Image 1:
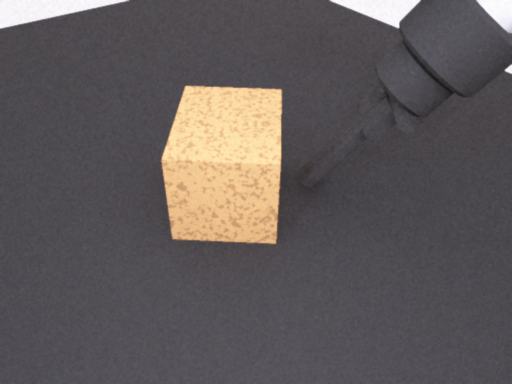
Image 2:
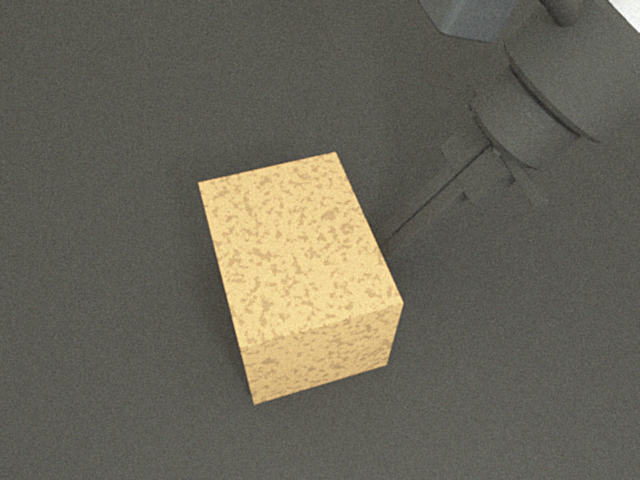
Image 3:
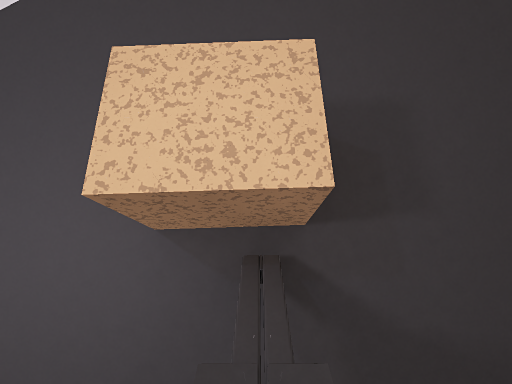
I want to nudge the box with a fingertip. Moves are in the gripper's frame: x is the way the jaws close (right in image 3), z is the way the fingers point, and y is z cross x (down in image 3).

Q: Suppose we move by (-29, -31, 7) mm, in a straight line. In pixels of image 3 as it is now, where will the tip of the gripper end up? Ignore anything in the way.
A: (212, 212)

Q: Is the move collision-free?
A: No.
